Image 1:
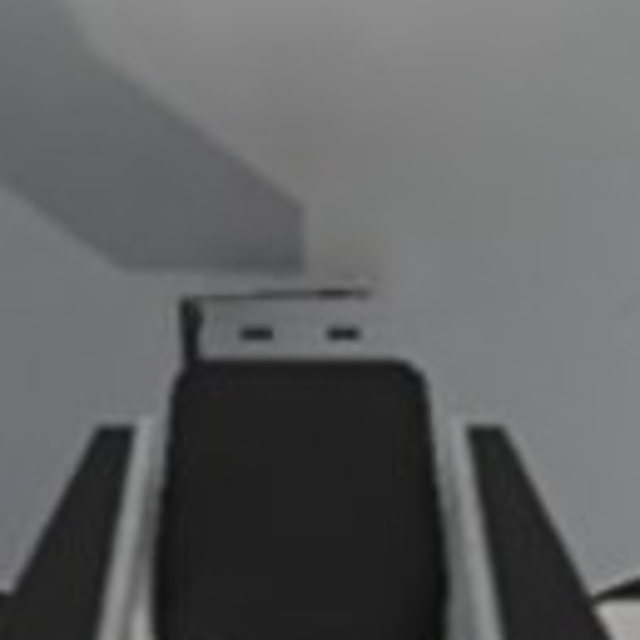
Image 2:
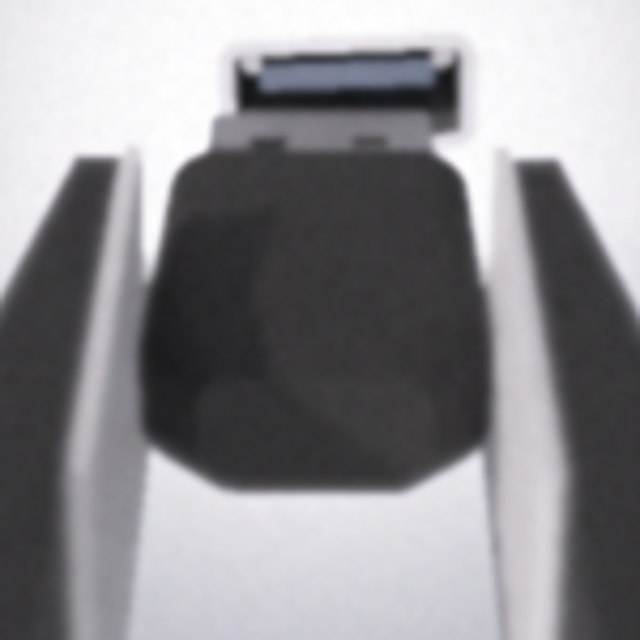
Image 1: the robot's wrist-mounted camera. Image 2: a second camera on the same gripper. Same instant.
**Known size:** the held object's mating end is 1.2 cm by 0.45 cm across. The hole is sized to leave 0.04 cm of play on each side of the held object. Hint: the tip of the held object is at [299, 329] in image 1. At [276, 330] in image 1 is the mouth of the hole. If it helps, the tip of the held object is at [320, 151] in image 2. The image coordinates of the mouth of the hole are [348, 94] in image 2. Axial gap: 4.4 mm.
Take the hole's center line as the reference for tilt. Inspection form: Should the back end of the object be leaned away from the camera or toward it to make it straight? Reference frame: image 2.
The back end should be leaned 4° away from the camera.
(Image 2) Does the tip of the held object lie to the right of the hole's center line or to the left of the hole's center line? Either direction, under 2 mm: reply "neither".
neither
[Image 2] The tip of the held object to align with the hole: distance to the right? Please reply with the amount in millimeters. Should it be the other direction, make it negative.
1.6
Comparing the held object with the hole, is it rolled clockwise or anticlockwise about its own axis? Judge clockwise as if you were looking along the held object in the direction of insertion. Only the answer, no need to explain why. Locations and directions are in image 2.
clockwise
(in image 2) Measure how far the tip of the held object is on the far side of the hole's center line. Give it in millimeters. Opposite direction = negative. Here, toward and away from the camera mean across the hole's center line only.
1.7
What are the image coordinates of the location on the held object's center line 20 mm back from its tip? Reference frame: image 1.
[300, 479]
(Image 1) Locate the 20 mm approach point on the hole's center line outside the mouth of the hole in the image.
[272, 454]
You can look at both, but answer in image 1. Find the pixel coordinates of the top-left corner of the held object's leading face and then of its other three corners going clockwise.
[204, 296], [394, 297], [392, 362], [205, 361]
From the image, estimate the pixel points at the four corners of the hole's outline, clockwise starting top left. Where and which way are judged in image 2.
[231, 54], [461, 45], [463, 134], [236, 142]
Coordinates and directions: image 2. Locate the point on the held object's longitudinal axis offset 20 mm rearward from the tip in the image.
[317, 275]
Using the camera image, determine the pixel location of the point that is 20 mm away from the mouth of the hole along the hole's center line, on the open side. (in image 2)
[351, 231]
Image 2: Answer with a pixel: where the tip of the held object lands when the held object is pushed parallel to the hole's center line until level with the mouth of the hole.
[320, 124]
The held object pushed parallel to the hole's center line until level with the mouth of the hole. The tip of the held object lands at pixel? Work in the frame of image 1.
[299, 305]
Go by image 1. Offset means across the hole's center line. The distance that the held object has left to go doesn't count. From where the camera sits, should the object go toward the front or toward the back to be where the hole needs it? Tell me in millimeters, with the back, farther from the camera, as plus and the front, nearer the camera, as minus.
+1.8 mm
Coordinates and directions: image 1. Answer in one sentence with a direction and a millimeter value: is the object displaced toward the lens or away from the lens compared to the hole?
It is displaced 1.8 mm toward the lens.
